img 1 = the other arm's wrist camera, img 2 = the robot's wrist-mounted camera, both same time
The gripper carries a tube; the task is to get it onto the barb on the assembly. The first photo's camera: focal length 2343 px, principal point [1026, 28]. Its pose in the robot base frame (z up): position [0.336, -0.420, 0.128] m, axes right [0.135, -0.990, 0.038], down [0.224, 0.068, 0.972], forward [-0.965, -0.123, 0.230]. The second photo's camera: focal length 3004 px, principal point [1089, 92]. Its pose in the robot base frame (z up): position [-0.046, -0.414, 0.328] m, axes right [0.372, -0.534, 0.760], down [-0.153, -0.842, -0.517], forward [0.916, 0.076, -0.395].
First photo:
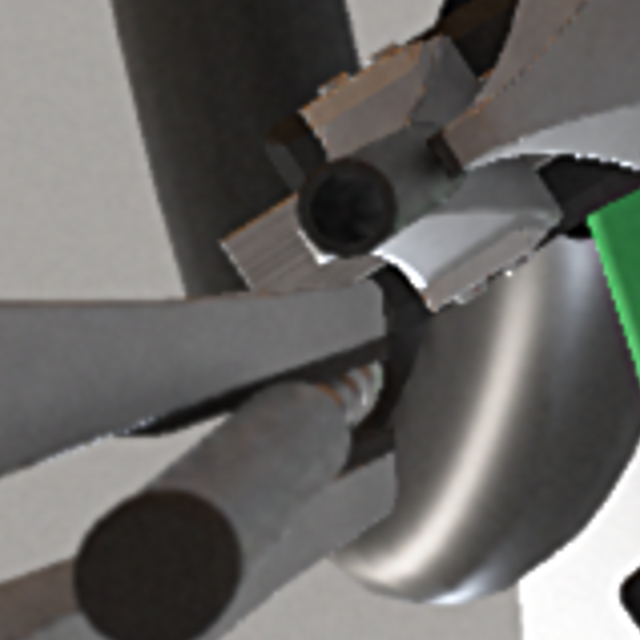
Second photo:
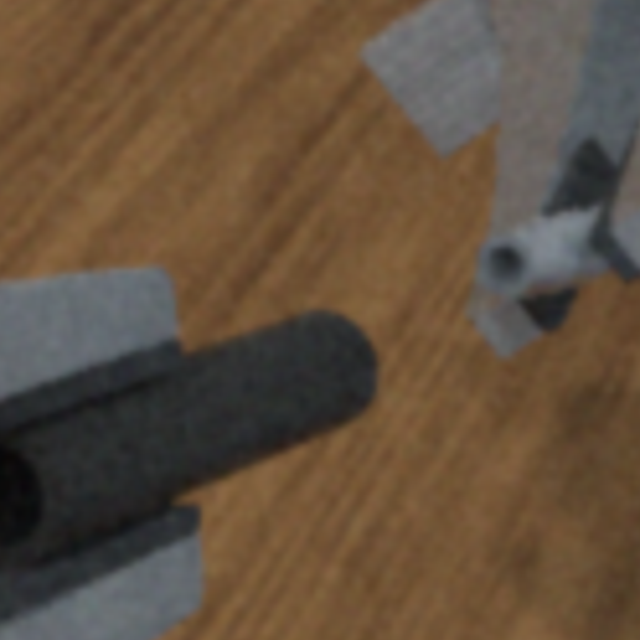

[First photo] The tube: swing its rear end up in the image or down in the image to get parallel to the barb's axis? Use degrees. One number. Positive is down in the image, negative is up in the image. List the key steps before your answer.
Leading end at [346, 209]
30 mm back along its center line: [405, 175]
If it were straight, that would be at [394, 183]
The difference has a component of 7.9 px up in the image
At about 9.89 px/mm, that's 7.9 / 9.89 = 0.8 mm
Its rear end leans asin(0.8 / 30) = 2° that way, so its leading end points down in the image
Final answer: 2

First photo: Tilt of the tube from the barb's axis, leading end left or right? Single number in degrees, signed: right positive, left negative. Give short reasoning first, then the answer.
Leading end at [346, 209]
30 mm back along its center line: [405, 175]
If it were straight, that would be at [394, 183]
The difference has a component of 10.9 px right
At about 10.08 px/mm, that's 10.9 / 10.08 = 1.1 mm
Its rear end leans asin(1.1 / 30) = 2° that way, so its leading end points left
Final answer: -2

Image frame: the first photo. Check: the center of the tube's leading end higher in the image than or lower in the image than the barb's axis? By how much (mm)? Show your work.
Leading end at [346, 209], barb at [354, 376]
Gap along the axis ≈ 4.6 mm
Pushed straight on, it lands at [337, 213]
Its miss has a component of 163.5 px up in the image
Scale that way ≈ 11.54 px/mm
Offset = 163.5 / 11.54 = 14.2 mm
Final answer: Higher, 14.2 mm

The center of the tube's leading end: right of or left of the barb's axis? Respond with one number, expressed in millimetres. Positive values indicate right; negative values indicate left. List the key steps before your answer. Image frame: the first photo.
Leading end at [346, 209], barb at [354, 376]
Gap along the axis ≈ 4.6 mm
Pushed straight on, it lands at [337, 213]
Its miss has a component of 16.4 px left
Scale that way ≈ 11.81 px/mm
Offset = 16.4 / 11.81 = 1.4 mm
Final answer: -1.4
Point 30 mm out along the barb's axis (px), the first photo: [402, 329]
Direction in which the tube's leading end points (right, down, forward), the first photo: [0.09, 0.04, -1.00]
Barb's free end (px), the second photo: [505, 265]
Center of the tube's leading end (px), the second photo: [324, 369]
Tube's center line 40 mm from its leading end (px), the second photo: [22, 485]
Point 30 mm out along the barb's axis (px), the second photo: [320, 310]
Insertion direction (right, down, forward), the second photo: [0.20, -0.04, 0.98]
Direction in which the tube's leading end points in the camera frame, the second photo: [0.20, -0.08, 0.98]
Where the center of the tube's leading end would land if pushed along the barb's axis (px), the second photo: [351, 361]
